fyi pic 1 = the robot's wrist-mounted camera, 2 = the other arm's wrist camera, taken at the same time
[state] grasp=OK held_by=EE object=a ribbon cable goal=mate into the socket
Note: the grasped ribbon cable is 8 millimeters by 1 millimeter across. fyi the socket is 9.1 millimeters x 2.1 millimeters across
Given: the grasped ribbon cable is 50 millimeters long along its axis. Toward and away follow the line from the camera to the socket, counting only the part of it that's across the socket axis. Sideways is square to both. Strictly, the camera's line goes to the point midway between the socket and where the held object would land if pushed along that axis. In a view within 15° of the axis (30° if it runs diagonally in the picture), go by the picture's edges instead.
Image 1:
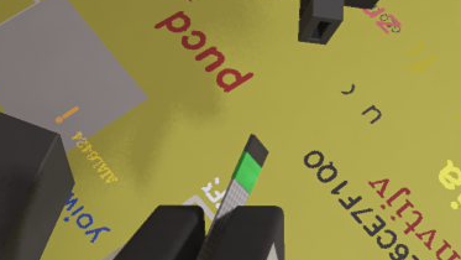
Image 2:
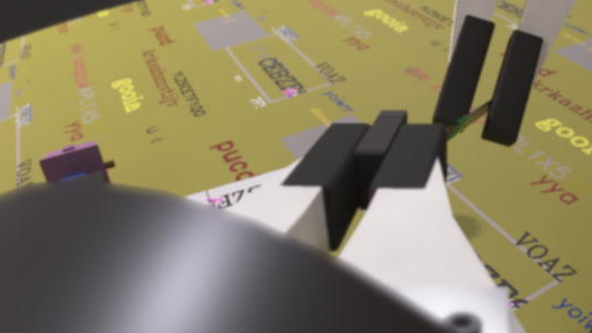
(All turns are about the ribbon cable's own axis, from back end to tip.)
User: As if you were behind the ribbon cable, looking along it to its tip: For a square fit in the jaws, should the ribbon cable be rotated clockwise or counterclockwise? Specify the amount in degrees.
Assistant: 16° clockwise
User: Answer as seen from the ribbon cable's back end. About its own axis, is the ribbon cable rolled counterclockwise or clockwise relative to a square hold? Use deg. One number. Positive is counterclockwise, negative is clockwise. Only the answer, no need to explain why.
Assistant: 16
